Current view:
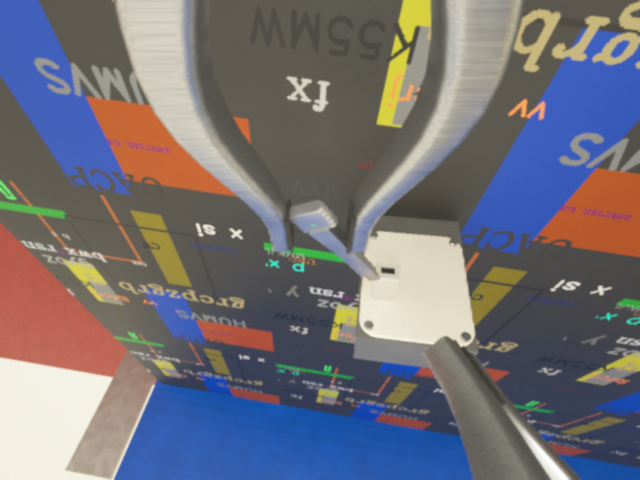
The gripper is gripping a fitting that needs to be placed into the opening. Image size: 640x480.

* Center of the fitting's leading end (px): [374, 278]
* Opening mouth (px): [387, 270]
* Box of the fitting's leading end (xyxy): [369, 275, 380, 281]
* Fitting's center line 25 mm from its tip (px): [355, 259]
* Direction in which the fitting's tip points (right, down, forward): [0.49, 0.44, 0.75]
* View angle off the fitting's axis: 30°
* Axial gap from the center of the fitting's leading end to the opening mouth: 2.5 mm
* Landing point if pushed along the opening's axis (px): [374, 280]
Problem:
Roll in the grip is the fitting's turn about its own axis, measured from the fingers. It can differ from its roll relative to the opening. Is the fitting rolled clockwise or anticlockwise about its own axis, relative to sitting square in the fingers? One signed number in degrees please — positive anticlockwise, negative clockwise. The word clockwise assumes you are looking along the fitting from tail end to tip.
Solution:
-6
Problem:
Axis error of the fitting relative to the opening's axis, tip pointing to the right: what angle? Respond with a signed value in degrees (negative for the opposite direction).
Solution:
24
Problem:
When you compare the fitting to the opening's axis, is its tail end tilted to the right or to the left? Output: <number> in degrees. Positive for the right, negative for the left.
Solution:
-24
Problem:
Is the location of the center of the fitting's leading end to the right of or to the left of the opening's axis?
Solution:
Left
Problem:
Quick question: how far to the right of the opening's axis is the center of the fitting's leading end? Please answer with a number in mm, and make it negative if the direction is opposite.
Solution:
-6.2
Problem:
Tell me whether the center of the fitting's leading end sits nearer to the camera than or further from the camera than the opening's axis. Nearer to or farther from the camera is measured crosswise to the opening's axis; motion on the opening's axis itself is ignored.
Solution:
Nearer
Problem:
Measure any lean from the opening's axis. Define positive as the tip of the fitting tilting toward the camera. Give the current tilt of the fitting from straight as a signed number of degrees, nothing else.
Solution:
-16
